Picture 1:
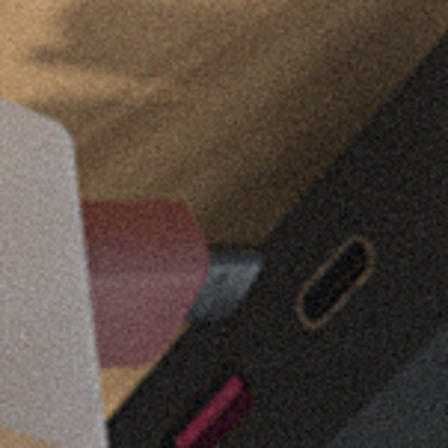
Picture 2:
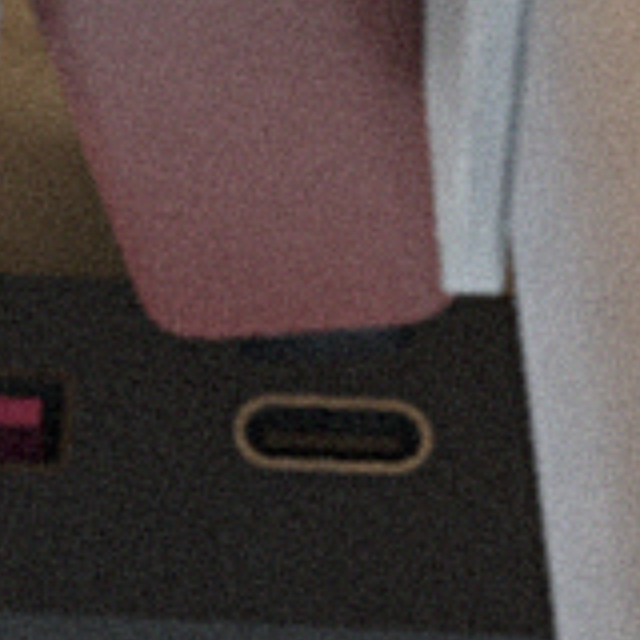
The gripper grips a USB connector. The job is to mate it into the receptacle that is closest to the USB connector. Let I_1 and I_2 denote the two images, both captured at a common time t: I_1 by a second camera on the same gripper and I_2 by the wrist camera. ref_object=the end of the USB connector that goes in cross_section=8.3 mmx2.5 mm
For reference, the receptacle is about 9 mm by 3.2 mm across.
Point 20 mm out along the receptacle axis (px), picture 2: (355, 219)
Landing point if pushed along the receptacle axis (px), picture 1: (331, 291)
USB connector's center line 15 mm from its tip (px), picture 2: (276, 159)
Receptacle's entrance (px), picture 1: (335, 282)
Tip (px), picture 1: (241, 281)

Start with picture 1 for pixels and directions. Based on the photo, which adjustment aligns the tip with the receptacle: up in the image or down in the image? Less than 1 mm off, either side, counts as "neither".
neither

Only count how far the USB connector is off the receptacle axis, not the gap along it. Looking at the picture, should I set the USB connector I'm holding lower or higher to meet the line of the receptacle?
higher
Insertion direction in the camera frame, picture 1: [0.84, 0.14, 0.53]

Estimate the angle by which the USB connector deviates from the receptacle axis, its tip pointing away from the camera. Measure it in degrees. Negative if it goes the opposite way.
-8

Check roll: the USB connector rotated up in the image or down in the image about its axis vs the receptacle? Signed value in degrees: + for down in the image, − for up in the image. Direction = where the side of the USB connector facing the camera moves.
-1

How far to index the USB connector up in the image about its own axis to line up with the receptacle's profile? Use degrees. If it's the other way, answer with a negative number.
-1
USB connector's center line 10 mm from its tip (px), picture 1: (132, 284)
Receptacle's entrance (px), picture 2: (332, 434)
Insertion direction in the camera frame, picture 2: [-0.01, 0.59, 0.81]

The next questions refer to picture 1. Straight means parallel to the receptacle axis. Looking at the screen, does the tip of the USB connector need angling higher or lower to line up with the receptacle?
Lower
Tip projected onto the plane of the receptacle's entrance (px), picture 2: (317, 440)
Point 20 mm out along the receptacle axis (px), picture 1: (148, 260)
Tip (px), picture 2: (327, 339)
